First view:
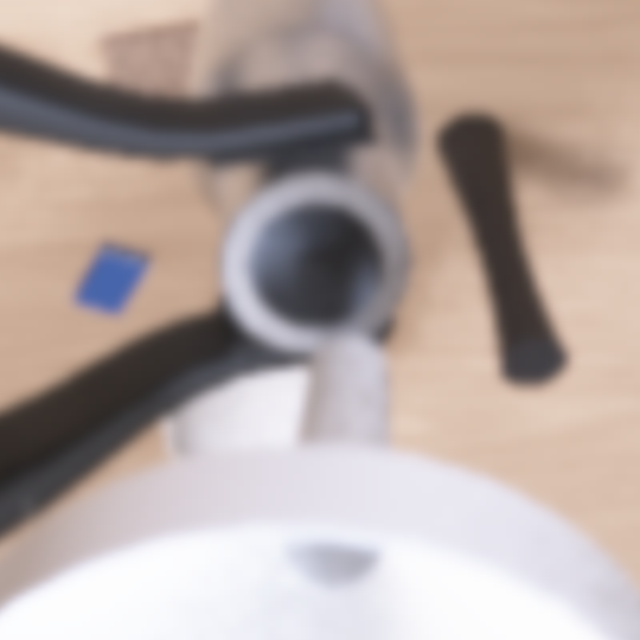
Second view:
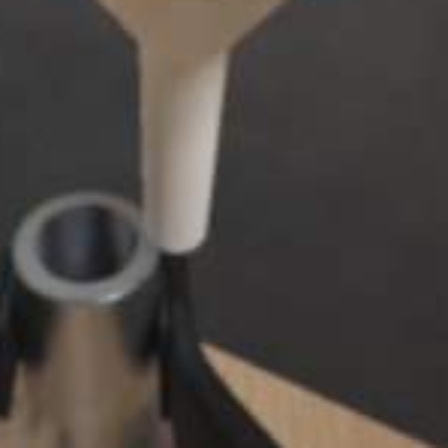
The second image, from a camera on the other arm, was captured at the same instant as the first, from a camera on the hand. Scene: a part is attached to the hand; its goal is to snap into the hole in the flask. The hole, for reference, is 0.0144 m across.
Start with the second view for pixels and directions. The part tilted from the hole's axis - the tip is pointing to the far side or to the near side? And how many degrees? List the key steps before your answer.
If it were straight, the part would be seen about 46° from end-on
It's seen about 41° from end-on
Its back end leans 46 - 41 = 5° to the near side, so its tip points to the far side
Answer: far side, 5°

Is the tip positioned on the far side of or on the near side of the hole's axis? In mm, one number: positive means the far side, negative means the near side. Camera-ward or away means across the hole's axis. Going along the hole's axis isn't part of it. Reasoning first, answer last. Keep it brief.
The second view: tip at (175, 226), hole at (86, 241)
The first view: tip at (348, 372), hole at (316, 266)
Let g be the gap along the axis, d the offset away from the second view's camera, and s the offset to the right in the second view
s ≈ 12.3 mm
In the second view it looks 1.3 mm out along the axis: 0.71 g + 0.7 d - 0.05 s = 1.3
In the first view it looks 2.4 mm across the axis (right is positive): 1.0 d + 0.02 s = 2.4
Solving: g = 0.6 mm, d = 2.2 mm
Answer: 2.2
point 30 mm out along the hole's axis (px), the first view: (328, 394)
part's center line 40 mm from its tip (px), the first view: (328, 589)
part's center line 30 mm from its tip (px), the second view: (183, 54)
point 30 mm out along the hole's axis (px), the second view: (80, 54)
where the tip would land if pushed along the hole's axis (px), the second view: (175, 229)
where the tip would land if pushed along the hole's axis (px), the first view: (348, 370)

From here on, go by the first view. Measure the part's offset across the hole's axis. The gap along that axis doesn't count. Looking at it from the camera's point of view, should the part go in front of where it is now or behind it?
front

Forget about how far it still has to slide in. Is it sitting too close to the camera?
No
